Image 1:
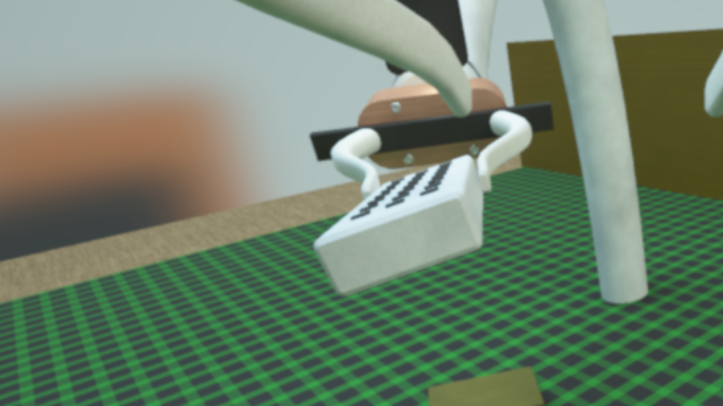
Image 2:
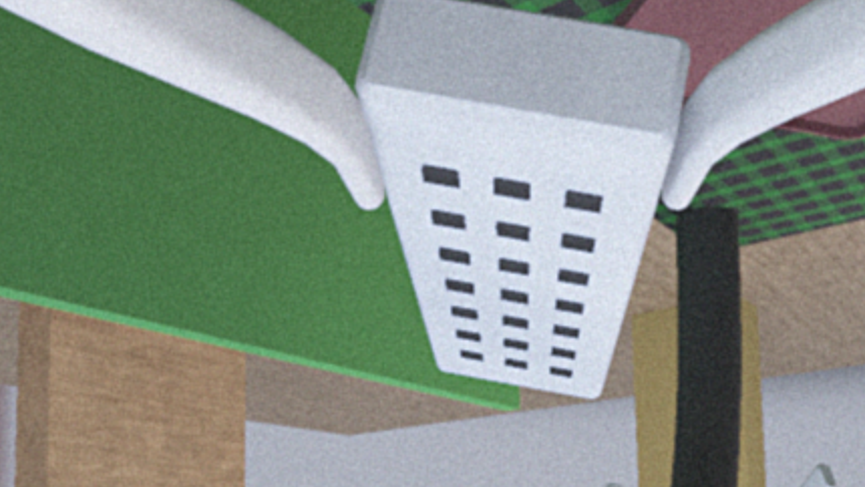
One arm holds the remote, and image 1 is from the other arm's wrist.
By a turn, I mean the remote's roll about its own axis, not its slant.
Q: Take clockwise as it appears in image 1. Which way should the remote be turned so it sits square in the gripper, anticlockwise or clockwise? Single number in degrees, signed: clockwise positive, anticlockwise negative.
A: 11.0
